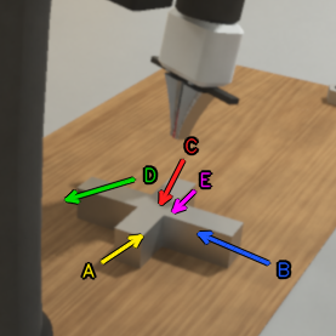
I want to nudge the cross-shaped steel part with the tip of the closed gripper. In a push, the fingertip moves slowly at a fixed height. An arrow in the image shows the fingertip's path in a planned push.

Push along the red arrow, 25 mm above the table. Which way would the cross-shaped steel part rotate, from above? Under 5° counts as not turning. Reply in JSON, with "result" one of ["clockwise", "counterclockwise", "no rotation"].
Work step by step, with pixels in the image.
The push goes from [182, 161] to [161, 202].
In the image, it goes mostly down.
The center of mass is at [156, 220]. Projected to the push's height, it's at [157, 210].
The push's line passes through the center of mass.
Pushing down, through the center of mass, slides it with almost no turn.
Answer: {"result": "no rotation"}
